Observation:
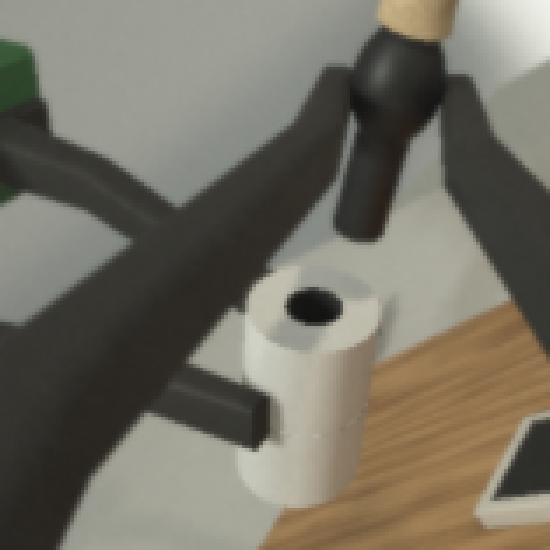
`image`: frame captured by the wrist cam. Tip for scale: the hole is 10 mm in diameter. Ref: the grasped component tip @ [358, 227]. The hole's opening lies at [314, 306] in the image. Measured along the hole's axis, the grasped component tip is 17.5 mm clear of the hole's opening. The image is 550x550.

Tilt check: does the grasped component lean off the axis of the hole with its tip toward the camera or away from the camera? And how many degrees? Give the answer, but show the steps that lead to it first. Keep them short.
If it were straight, the grasped component would be seen about 56° from end-on
It's seen about 56° from end-on
Its tail end leans 56 - 56 = 0°
Answer: 0°

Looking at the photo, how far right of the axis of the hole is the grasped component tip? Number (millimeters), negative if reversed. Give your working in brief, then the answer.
Tip at [358, 227], hole at [314, 306]
Gap along the axis ≈ 17.5 mm
Pushed straight in, it lands at [348, 305]
Its miss has a component of 33.7 px right
Scale that way ≈ 5.37 px/mm
Offset = 33.7 / 5.37 = 6.3 mm
Answer: 6.3

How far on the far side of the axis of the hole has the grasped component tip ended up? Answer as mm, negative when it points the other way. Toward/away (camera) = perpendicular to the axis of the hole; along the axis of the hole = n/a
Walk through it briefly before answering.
Tip at [358, 227], hole at [314, 306]
Gap along the axis ≈ 17.5 mm
Pushed straight in, it lands at [348, 305]
Its miss has a component of 3.9 px away from the camera
Scale that way ≈ 3.49 px/mm
Offset = 3.9 / 3.49 = 1.1 mm
Answer: 1.1

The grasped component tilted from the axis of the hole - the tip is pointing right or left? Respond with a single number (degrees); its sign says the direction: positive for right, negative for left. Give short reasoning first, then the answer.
Tip at [358, 227]
30 mm back along its center line: [398, 81]
If it were straight, that would be at [376, 77]
The difference has a component of 22.4 px right
At about 6.01 px/mm, that's 22.4 / 6.01 = 3.7 mm
Its tail end leans asin(3.7 / 30) = 7° that way, so its tip points left
Answer: -7

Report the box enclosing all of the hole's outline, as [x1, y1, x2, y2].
[287, 289, 340, 324]

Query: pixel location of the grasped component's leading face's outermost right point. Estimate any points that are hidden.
[382, 233]

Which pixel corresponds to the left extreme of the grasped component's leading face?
[332, 222]

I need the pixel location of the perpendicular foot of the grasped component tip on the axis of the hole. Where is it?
[322, 227]
